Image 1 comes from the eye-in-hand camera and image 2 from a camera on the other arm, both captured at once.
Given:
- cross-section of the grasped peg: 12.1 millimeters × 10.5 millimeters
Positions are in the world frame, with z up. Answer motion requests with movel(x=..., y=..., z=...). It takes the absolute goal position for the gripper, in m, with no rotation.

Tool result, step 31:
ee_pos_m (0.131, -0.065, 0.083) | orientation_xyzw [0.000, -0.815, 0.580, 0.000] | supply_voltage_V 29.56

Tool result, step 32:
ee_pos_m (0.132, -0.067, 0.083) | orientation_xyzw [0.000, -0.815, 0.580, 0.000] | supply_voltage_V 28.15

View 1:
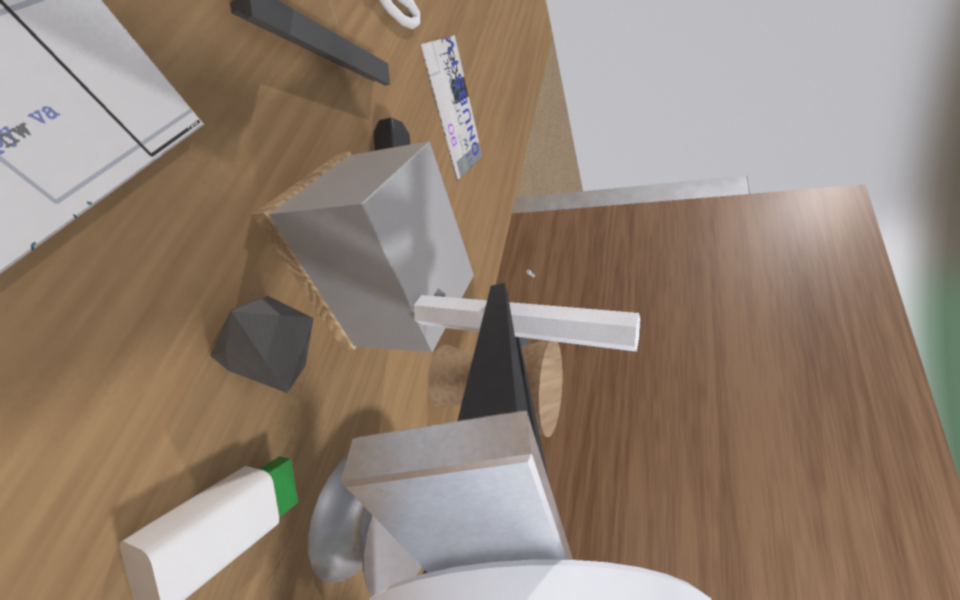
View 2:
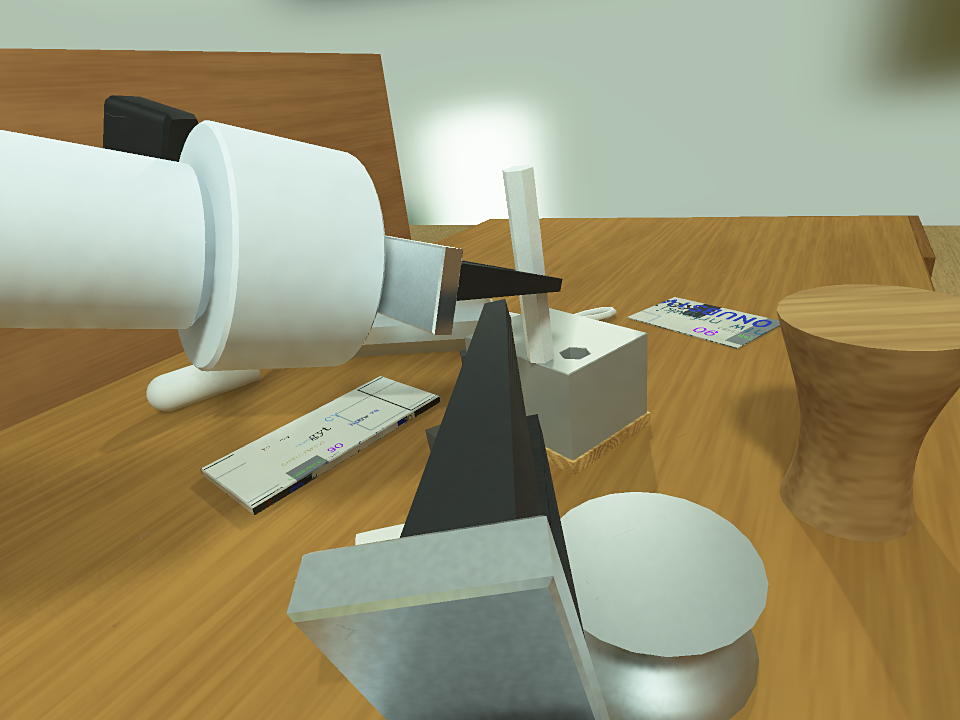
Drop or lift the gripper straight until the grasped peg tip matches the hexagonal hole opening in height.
movel(x=0.132, y=-0.067, z=0.082)
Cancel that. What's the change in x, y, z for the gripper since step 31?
(0.001, -0.002, 0.000)
